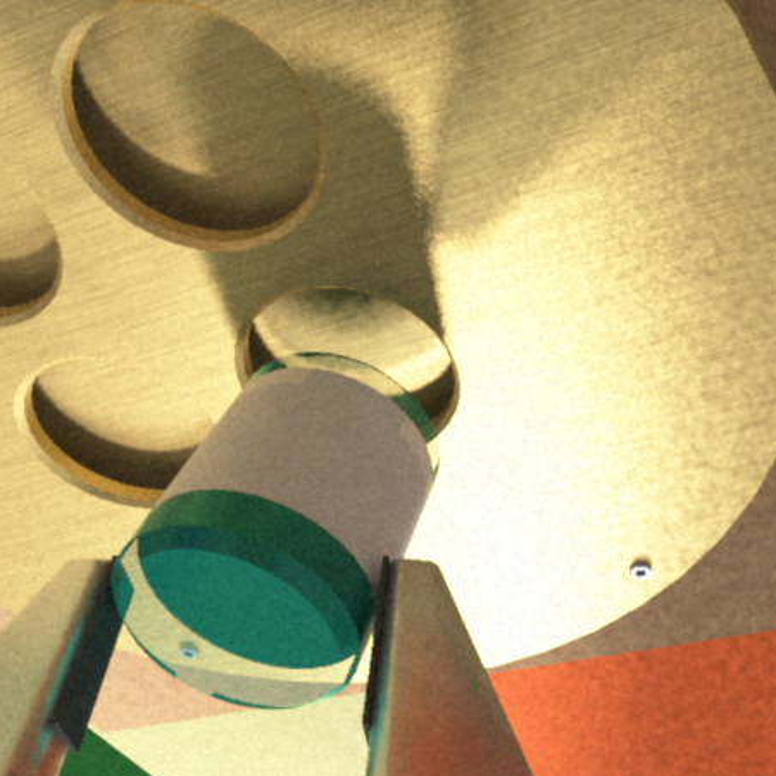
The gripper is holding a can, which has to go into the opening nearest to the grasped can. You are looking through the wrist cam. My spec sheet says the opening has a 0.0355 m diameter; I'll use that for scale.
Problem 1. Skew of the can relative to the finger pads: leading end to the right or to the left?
Right
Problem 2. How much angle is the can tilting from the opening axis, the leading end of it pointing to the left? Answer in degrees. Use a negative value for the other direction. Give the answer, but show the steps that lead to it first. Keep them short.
Leading end at [343, 432]
30 mm back along its center line: [267, 565]
If it were straight, that would be at [296, 582]
The difference has a component of 32.8 px to the left
At about 7.35 px/mm, that's 32.8 / 7.35 = 4.5 mm
Its rear end leans asin(4.5 / 30) = 9° that way, so its leading end points to the right
=> -9
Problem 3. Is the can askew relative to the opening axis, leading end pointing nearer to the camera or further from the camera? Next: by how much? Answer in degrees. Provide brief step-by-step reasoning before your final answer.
If it were straight, the can would be seen about 46° from end-on
It's seen about 44° from end-on
Its rear end leans 46 - 44 = 2° nearer to the camera, so its leading end points further from the camera
=> Further, 2°
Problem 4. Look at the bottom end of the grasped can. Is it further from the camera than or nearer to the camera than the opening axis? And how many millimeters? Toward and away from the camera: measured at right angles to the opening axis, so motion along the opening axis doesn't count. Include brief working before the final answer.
Leading end at [343, 432], opening at [347, 379]
Gap along the axis ≈ 7.4 mm
Pushed straight in, it lands at [352, 401]
Its miss has a component of 20.0 px further from the camera
Scale that way ≈ 4.32 px/mm
Offset = 20.0 / 4.32 = 4.6 mm
=> Further, 4.6 mm
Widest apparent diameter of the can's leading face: 184 px
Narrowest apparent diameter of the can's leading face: 132 px
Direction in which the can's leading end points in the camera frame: [0.20, -0.56, 0.81]
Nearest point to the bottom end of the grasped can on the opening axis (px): [337, 409]
